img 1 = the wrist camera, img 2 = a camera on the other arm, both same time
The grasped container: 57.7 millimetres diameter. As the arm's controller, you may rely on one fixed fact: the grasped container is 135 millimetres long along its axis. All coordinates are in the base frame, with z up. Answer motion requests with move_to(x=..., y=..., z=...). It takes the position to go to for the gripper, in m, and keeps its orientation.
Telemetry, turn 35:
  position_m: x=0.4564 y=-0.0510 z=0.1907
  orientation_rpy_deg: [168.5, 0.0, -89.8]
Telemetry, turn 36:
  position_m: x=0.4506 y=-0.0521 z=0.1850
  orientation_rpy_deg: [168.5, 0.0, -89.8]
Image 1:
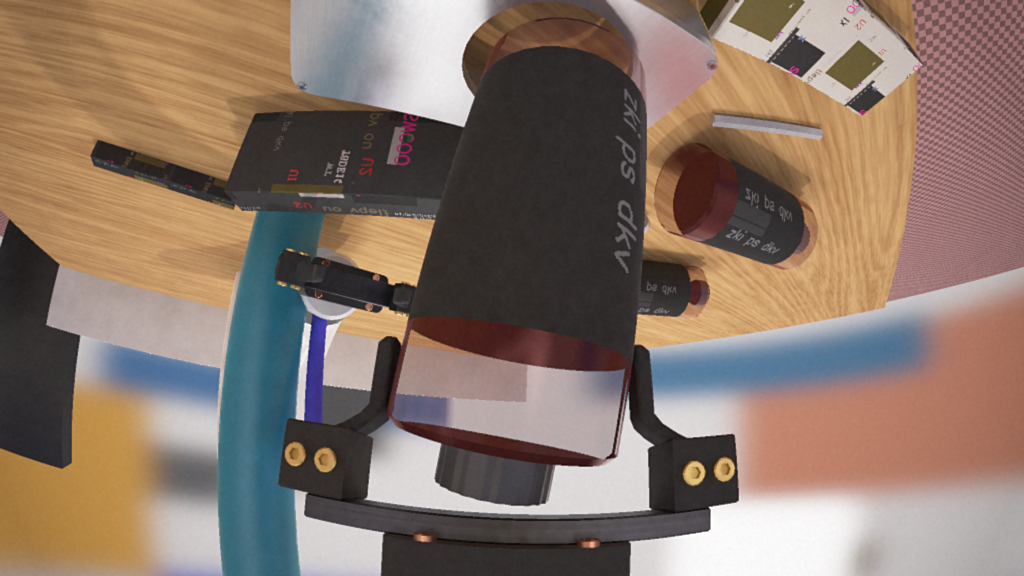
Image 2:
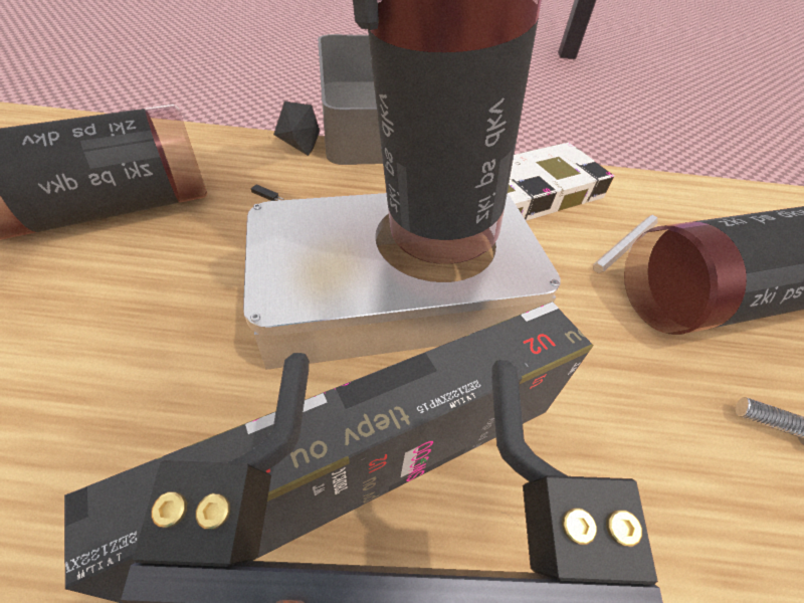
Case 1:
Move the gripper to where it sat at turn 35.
move_to(x=0.4564, y=-0.0510, z=0.1907)
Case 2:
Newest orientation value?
[168.5, 0.0, -89.8]
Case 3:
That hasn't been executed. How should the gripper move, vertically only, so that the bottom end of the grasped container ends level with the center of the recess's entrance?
move_to(x=0.4506, y=-0.0521, z=0.1800)
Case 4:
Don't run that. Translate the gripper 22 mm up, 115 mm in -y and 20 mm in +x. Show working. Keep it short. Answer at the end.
Now at x=0.4506 y=-0.0521 z=0.1850
Move by x=0.0200 y=-0.1150 z=0.0220
x: 0.4506 + 0.0200 = 0.4706
y: -0.0521 - 0.1150 = -0.1671
z: 0.1850 + 0.0220 = 0.2070
Answer: move_to(x=0.4706, y=-0.1671, z=0.2070)
